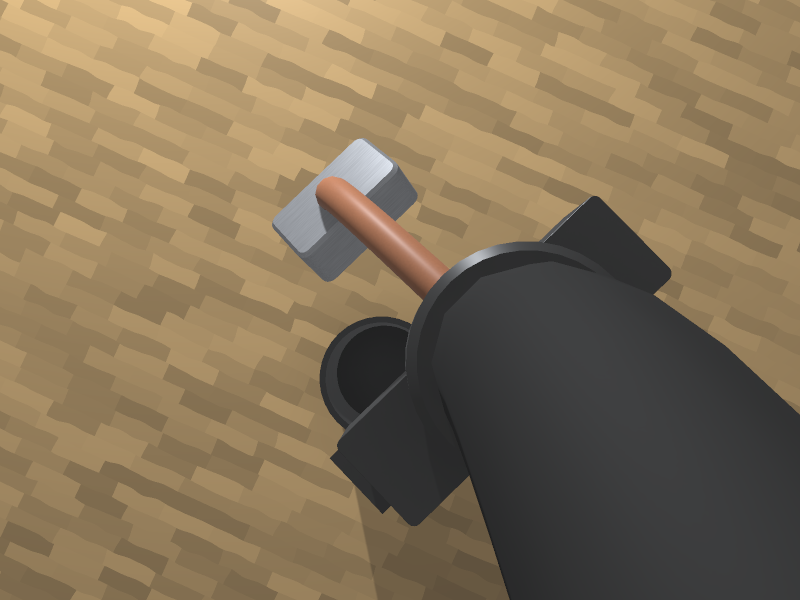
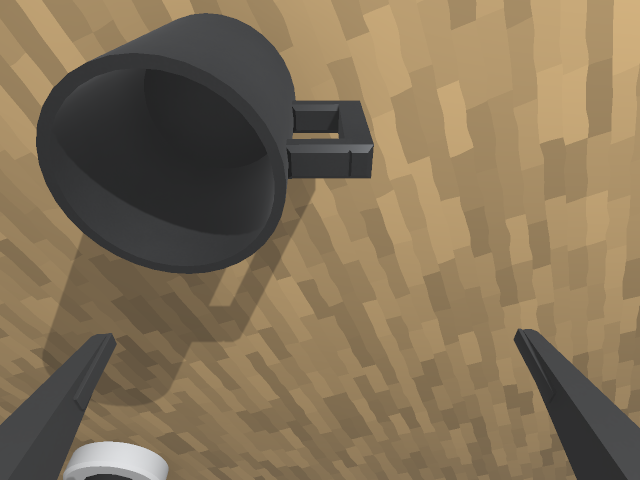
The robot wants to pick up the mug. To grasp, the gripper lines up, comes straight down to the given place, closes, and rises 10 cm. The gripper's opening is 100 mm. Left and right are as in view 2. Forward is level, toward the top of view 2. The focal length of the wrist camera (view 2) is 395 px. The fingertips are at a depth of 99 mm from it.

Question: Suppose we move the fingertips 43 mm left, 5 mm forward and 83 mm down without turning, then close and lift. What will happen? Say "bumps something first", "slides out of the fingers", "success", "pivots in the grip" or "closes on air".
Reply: success
